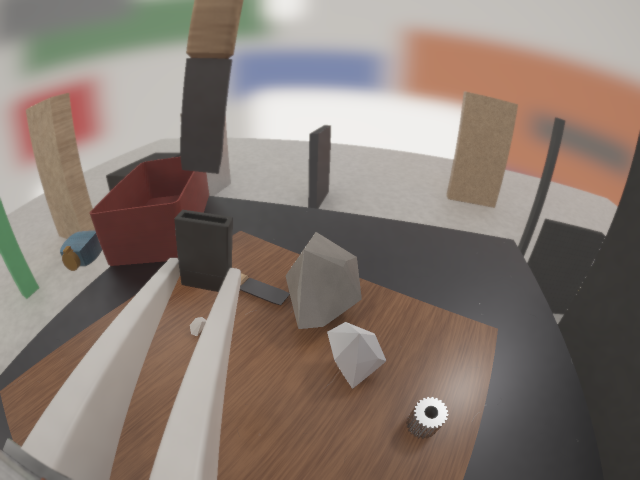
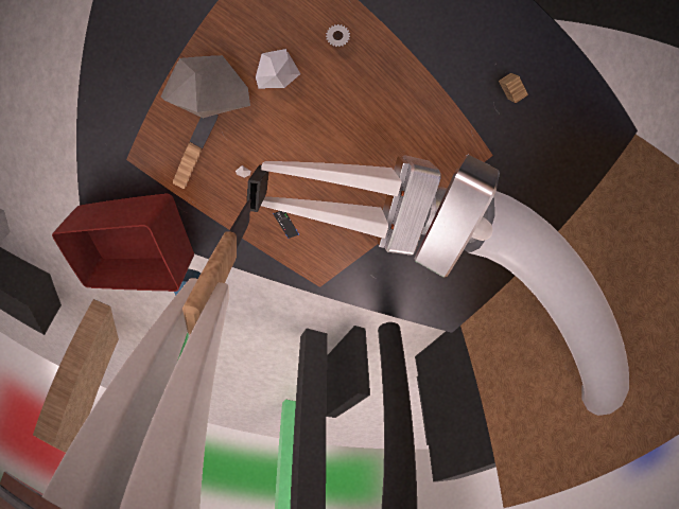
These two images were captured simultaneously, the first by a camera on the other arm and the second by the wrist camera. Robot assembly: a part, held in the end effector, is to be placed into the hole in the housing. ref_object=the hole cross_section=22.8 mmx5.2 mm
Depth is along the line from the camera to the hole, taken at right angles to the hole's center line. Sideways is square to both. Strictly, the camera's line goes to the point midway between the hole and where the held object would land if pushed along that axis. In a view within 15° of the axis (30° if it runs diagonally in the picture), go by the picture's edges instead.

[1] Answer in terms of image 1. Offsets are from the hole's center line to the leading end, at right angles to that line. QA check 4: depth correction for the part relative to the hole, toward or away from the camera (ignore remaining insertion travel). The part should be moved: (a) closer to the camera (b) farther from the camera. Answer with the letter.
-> b
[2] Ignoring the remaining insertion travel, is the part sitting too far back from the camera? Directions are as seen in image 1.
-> No.
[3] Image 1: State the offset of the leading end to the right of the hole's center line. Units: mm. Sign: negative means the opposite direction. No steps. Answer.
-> -2
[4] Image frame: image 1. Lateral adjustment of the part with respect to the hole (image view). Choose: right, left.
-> Right
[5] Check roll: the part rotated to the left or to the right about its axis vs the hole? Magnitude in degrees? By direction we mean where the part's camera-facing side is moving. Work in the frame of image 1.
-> right, 1 deg
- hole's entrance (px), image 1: [203, 217]
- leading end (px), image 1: [200, 171]
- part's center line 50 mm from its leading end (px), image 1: [209, 56]
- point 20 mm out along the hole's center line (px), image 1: [203, 178]
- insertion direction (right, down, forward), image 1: [-0.18, 0.85, 0.50]
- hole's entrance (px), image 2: [252, 196]
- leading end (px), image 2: [249, 210]
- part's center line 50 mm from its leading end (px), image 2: [230, 244]
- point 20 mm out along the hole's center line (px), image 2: [247, 206]
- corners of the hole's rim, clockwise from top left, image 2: [250, 182], [257, 183], [255, 209], [249, 208]
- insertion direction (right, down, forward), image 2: [-0.03, -0.54, 0.84]
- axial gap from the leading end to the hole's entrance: 24 mm
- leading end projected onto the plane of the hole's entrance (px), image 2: [256, 197]
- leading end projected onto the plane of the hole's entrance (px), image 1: [200, 220]
